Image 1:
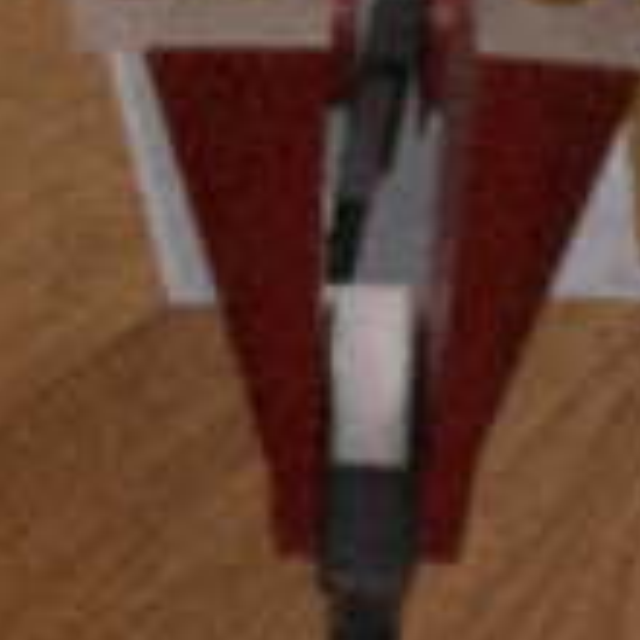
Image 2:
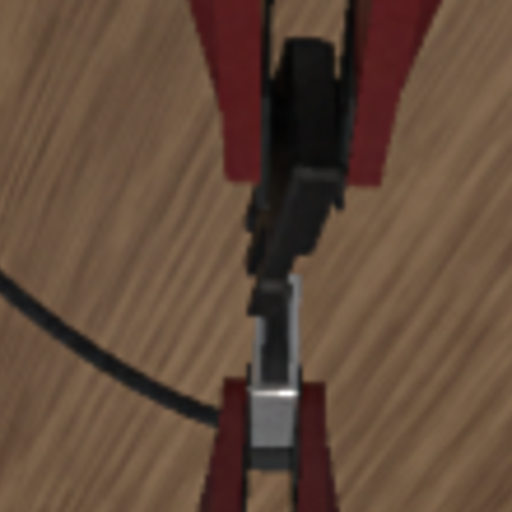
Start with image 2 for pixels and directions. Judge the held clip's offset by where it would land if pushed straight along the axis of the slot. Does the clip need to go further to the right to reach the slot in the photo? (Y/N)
Y
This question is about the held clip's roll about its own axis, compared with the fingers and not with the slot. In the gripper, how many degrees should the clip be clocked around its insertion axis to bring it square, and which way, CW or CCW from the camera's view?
4° CW
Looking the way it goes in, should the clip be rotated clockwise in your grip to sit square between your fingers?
Yes
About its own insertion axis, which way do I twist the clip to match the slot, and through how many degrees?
Clockwise, through 5 degrees.
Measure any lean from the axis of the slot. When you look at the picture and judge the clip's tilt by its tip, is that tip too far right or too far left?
The tip is too far left.
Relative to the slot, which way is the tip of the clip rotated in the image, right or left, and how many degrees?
Left, 9 degrees
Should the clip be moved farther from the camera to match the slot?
No
